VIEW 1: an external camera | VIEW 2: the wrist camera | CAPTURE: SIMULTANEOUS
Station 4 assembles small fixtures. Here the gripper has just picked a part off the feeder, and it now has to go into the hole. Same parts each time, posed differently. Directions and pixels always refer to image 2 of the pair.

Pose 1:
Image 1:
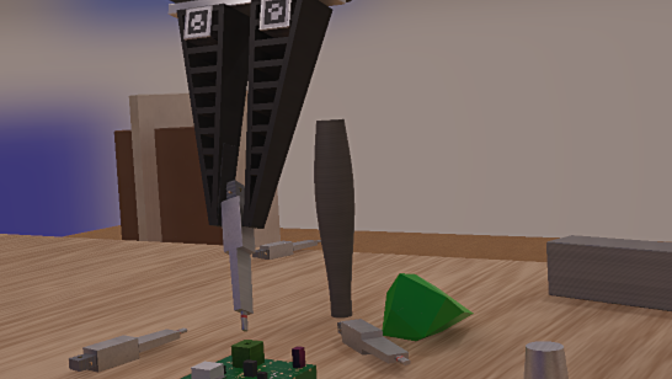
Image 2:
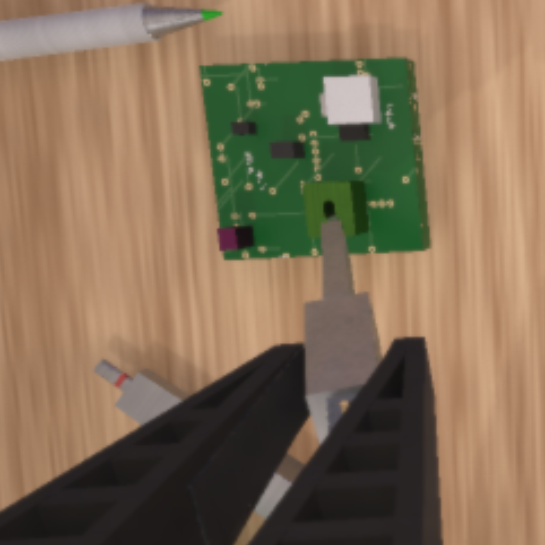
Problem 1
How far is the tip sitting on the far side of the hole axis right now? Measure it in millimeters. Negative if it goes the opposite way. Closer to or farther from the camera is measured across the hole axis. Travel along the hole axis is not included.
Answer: -2.4
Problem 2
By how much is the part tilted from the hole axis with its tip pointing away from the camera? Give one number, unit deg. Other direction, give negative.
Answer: 16
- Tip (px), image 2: (334, 223)

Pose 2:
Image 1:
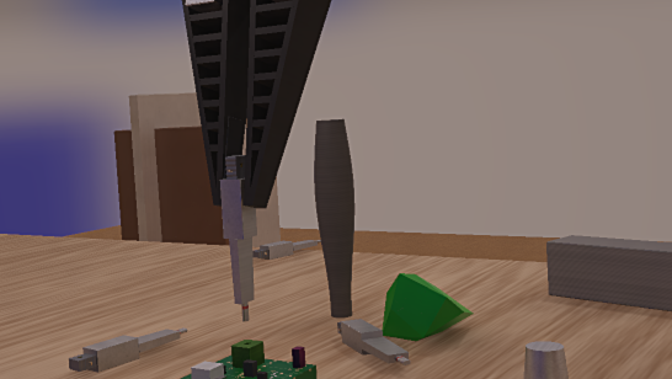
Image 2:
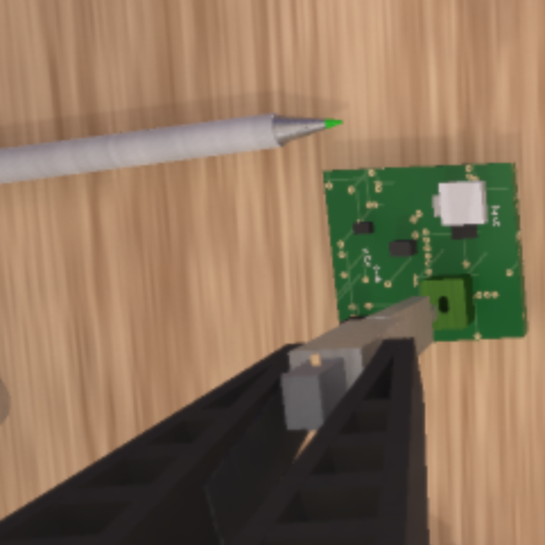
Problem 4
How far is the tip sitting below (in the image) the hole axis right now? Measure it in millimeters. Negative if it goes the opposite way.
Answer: 0.0
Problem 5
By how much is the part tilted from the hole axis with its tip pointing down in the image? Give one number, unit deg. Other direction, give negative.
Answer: 0
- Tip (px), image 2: (432, 312)

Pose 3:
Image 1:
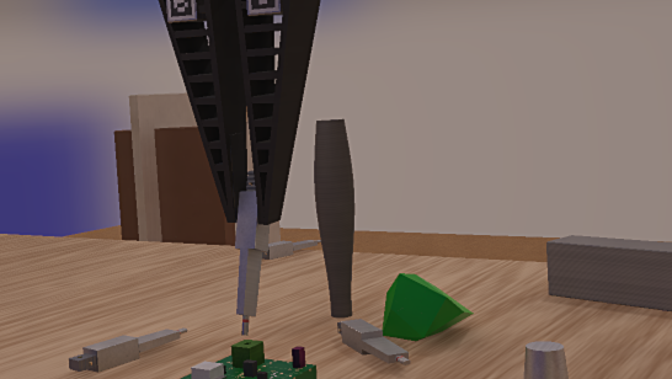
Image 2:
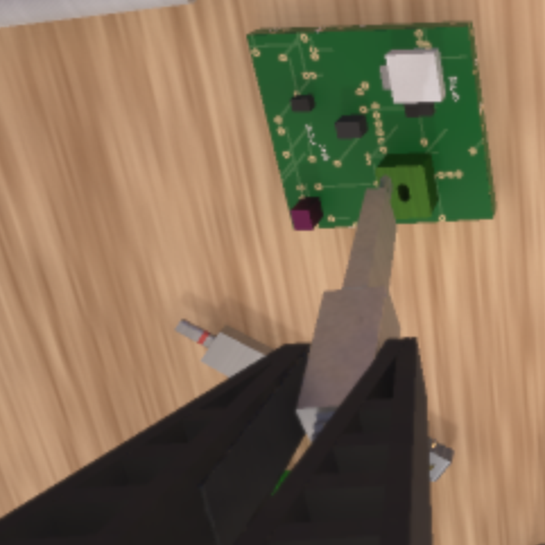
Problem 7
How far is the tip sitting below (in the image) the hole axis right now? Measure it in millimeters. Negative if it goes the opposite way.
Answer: -4.3
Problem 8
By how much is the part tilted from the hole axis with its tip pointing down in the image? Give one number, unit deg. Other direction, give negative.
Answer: -18
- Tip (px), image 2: (386, 182)

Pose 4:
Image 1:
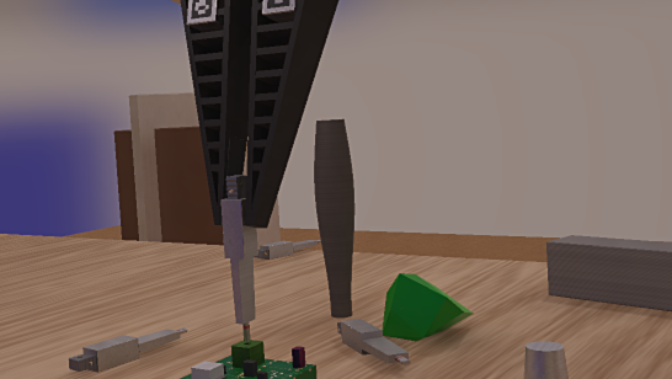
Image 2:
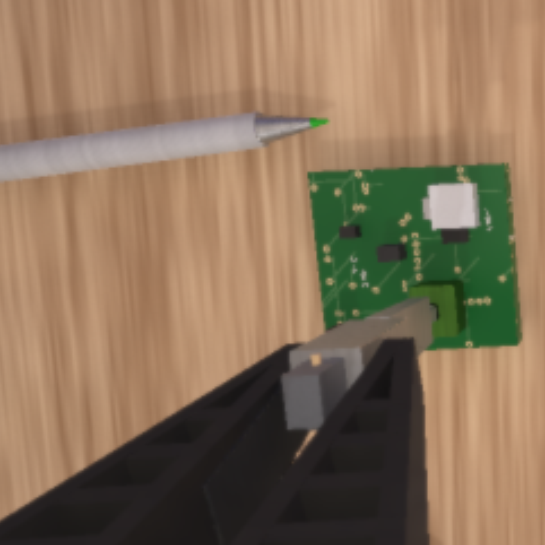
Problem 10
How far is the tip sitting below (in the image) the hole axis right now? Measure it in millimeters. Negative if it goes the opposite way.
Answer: 0.0
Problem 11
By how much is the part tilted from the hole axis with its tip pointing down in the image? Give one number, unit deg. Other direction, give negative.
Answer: 0
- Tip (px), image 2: (432, 313)

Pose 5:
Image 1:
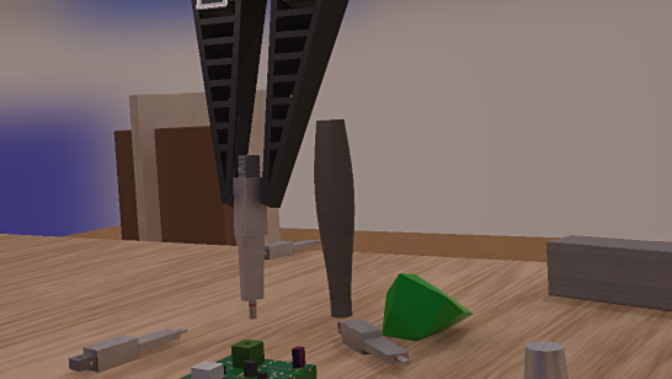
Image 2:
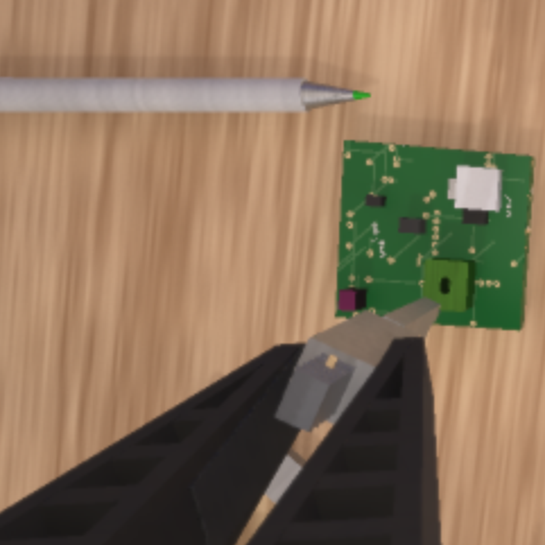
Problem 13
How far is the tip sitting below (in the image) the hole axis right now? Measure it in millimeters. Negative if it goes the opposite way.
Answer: 6.1
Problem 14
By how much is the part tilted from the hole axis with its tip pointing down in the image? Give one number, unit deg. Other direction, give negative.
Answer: -3
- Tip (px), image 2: (433, 314)
